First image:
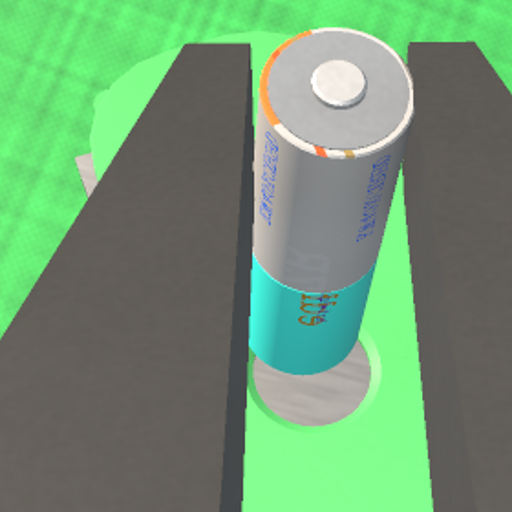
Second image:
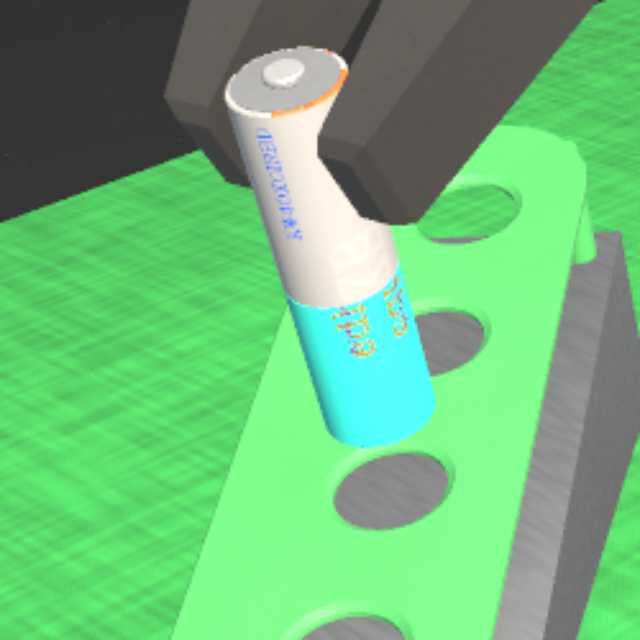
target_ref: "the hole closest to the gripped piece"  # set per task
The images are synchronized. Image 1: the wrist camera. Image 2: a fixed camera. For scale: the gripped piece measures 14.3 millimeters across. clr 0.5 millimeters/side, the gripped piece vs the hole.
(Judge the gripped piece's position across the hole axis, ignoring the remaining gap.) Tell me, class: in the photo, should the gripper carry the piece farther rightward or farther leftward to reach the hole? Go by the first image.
It should carry it farther rightward.
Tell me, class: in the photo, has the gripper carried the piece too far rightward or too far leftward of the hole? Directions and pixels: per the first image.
It has carried it too far leftward.
